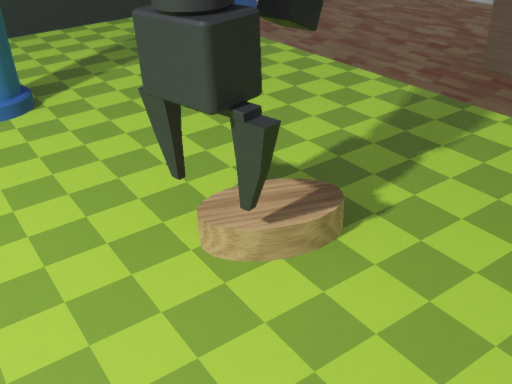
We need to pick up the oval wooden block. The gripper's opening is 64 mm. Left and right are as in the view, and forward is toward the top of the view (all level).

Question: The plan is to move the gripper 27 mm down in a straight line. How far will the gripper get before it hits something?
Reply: About 18 mm
